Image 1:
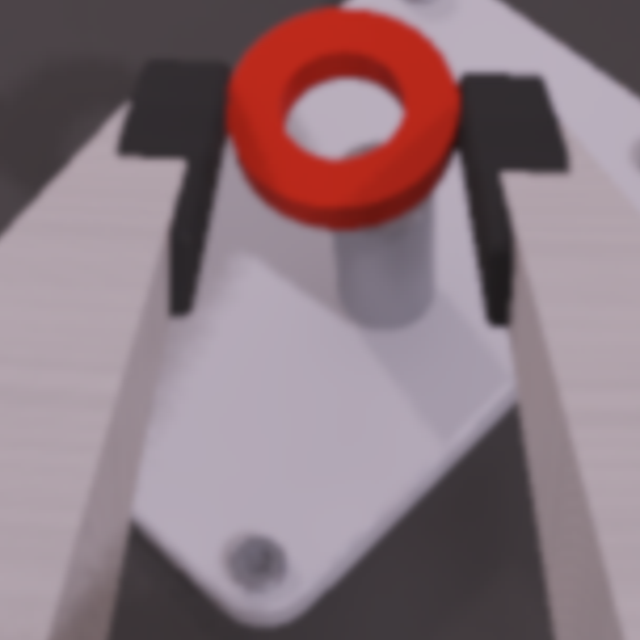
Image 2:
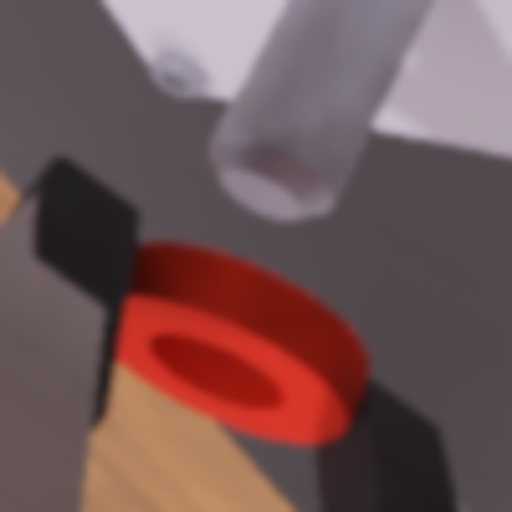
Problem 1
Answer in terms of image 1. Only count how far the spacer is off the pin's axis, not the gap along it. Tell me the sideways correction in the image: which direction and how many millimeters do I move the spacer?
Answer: Right, 3.0 mm
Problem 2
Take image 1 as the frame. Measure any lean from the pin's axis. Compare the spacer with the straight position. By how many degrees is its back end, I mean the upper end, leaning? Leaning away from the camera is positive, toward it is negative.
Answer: -3°
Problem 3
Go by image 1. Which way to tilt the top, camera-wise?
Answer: Away from the camera.
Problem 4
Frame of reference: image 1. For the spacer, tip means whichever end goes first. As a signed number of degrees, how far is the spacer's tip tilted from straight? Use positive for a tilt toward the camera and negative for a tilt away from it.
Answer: -3°
